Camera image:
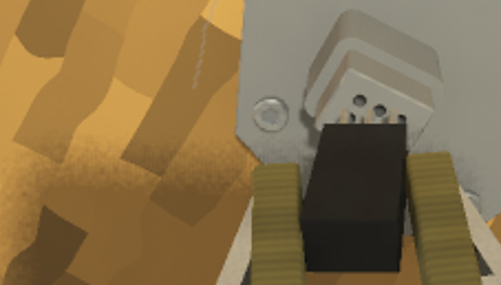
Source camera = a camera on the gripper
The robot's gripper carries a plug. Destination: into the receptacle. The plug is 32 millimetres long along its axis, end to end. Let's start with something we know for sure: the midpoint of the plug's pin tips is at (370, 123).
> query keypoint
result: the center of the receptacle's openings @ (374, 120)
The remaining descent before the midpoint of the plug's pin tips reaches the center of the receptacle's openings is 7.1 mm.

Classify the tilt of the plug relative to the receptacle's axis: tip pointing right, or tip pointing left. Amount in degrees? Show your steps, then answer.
Tip at (370, 123)
30 mm back along its center line: (351, 239)
If it were straight, that would be at (371, 232)
The difference has a component of 20.1 px left
At about 8.4 px/mm, that's 20.1 / 8.4 = 2.4 mm
Its rear end leans asin(2.4 / 30) = 5° that way, so its tip points right
Answer: Right, 5°
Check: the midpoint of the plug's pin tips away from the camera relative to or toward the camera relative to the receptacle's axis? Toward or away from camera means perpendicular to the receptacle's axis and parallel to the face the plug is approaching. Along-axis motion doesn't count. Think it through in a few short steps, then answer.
Tip at (370, 123), receptacle at (374, 120)
Gap along the axis ≈ 7.1 mm
Pushed straight in, it lands at (370, 103)
Its miss has a component of 17.1 px toward the camera
Scale that way ≈ 5.83 px/mm
Offset = 17.1 / 5.83 = 2.9 mm
Answer: Toward
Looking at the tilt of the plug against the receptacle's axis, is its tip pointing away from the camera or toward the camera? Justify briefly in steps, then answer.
Tip at (370, 123)
30 mm back along its center line: (351, 239)
If it were straight, that would be at (371, 232)
The difference has a component of 7.1 px away from the camera
At about 6.93 px/mm, that's 7.1 / 6.93 = 1.0 mm
Its rear end leans asin(1.0 / 30) = 2° that way, so its tip points toward the camera
Answer: Toward
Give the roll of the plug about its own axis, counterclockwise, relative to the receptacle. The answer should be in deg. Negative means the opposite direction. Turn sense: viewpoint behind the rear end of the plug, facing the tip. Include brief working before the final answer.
Across its tip, its midline runs from (343, 123) to (397, 123)
Matched to the receptacle, that would run from (346, 111) to (394, 135)
So it's rolled about 31° counterclockwise
Answer: 31
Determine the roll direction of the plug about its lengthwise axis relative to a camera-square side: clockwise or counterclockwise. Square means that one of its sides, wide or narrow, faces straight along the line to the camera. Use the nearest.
Counterclockwise
